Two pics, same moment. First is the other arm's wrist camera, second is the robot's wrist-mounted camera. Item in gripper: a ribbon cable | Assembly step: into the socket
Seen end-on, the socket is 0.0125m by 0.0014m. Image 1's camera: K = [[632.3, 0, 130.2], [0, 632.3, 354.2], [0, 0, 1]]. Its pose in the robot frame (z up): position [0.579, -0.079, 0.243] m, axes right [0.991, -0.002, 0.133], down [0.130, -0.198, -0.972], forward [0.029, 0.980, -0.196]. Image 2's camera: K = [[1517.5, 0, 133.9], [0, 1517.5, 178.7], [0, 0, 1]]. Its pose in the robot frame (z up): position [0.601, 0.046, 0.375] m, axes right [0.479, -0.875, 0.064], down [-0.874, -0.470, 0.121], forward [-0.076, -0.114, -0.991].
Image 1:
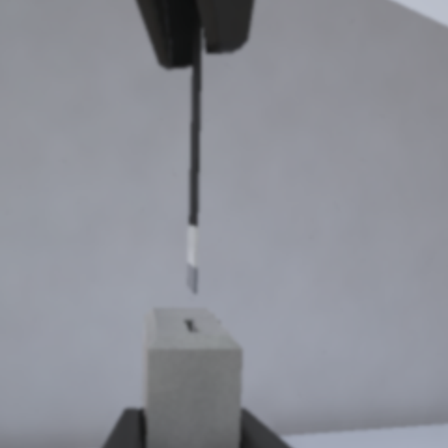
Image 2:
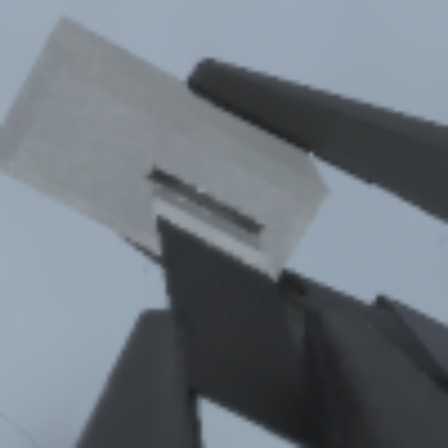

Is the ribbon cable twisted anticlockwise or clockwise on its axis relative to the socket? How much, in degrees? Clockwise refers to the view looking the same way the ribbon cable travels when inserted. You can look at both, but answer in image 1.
0 degrees
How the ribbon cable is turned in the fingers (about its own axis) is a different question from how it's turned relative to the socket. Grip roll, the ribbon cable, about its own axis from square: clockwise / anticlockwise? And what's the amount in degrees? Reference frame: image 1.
Clockwise, 29 degrees
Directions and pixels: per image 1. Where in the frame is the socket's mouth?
(191, 324)
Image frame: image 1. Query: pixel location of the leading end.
(191, 289)
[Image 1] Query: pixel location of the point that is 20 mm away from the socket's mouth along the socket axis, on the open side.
(194, 197)
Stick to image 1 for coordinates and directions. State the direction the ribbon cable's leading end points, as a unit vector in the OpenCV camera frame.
[0.00, 0.97, 0.23]
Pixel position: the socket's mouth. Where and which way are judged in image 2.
(205, 202)
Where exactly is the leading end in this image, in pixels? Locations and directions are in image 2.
(206, 216)
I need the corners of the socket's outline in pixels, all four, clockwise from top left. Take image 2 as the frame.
(154, 166), (264, 226), (257, 237), (147, 178)
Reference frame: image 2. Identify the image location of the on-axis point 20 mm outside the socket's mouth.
(220, 263)
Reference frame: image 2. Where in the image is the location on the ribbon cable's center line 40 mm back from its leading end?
(247, 375)
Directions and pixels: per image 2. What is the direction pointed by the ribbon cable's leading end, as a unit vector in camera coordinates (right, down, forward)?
[-0.02, -0.25, 0.97]
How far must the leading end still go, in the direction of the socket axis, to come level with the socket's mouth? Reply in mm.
6 mm
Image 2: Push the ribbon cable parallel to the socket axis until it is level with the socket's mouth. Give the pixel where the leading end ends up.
(202, 201)
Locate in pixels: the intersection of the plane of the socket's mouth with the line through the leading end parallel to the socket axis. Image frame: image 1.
(191, 324)
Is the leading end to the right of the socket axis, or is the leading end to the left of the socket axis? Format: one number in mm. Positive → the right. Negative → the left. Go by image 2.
0
